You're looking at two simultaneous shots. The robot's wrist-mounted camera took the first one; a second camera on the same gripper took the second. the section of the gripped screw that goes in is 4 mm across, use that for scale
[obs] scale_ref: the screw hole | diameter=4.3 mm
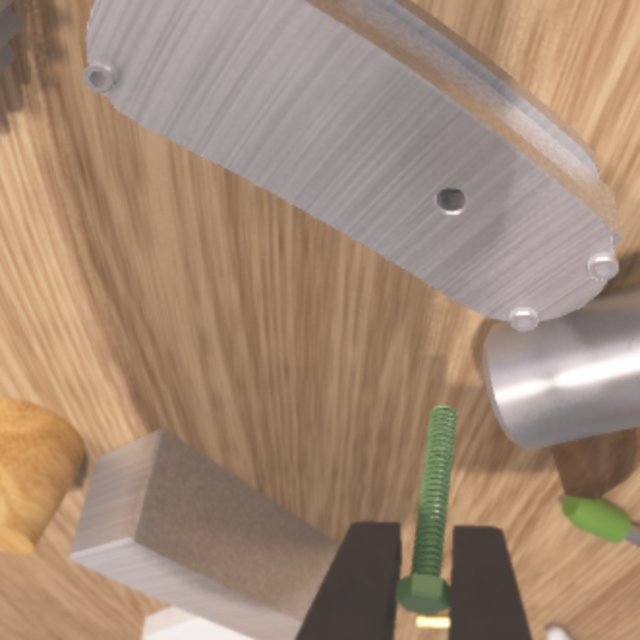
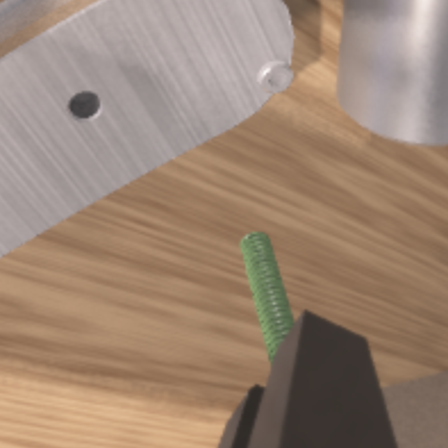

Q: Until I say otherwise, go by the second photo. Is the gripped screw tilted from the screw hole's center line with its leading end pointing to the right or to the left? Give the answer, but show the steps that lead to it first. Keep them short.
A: Leading end at (254, 242)
10 mm back along its center line: (270, 299)
If it were straight, that would be at (277, 297)
The difference has a component of 7.4 px to the left
At about 8.51 px/mm, that's 7.4 / 8.51 = 0.9 mm
Its tail end leans asin(0.9 / 10) = 5° that way, so its leading end points to the right
=> right

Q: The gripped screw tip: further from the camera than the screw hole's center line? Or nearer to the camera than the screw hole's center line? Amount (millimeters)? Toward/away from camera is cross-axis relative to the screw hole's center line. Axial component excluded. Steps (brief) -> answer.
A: The second photo: leading end at (254, 242), screw hole at (85, 106)
The first photo: leading end at (444, 412), screw hole at (451, 201)
Let g be the gap along the axis, d the offset away from the second photo's camera, and s the offset to the right in the second photo
s ≈ 16.1 mm
In the second photo it looks 20.6 mm out along the axis: 0.52 g + 0.84 d - 0.12 s = 20.6
In the first photo it looks 1.3 mm across the axis (right is positive): -0.77 d + 0.64 s = 1.3
Solving: g = 24.4 mm, d = 11.7 mm
=> 11.7 mm further

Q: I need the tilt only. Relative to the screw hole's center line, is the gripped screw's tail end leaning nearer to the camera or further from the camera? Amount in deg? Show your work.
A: If it were straight, the gripped screw would be seen about 45° from end-on
It's seen about 44° from end-on
Its tail end leans 45 - 44 = 1° nearer to the camera, so its leading end points further from the camera
=> 1° nearer

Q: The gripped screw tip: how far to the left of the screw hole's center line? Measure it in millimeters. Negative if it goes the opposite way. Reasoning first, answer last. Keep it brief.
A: Leading end at (254, 242), screw hole at (85, 106)
Gap along the axis ≈ 24.1 mm
Pushed straight in, it lands at (211, 136)
Its miss has a component of 112.9 px to the right
Scale that way ≈ 7.03 px/mm
Offset = 112.9 / 7.03 = 16.1 mm
=> -16.1
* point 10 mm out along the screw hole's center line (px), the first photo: (447, 243)
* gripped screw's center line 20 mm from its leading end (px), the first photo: (430, 533)
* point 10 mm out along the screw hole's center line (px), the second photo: (92, 146)
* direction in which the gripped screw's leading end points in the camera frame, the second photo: [-0.26, -0.76, 0.59]
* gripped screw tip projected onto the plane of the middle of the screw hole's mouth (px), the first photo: (451, 296)

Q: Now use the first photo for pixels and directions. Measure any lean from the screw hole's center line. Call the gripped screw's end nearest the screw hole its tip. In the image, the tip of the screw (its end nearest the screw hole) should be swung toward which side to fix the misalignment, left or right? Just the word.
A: left

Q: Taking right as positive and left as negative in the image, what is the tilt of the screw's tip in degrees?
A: 3°

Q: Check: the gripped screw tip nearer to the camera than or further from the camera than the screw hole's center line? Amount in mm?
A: 19.9 mm further

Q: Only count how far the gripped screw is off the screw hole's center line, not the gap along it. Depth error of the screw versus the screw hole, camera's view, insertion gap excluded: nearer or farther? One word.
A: farther
